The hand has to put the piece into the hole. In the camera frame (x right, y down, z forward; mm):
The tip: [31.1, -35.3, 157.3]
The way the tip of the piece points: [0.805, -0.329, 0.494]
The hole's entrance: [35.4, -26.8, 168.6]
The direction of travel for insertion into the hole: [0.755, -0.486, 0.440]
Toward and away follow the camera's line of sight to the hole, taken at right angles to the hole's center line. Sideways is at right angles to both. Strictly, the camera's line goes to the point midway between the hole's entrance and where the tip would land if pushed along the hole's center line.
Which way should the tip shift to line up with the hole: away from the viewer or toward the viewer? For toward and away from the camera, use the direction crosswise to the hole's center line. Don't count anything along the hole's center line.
away
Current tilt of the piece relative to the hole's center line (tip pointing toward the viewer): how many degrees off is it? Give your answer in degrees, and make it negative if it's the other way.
-3.3
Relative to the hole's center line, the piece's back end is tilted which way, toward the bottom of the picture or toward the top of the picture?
up
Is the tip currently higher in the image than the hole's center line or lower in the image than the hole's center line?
higher
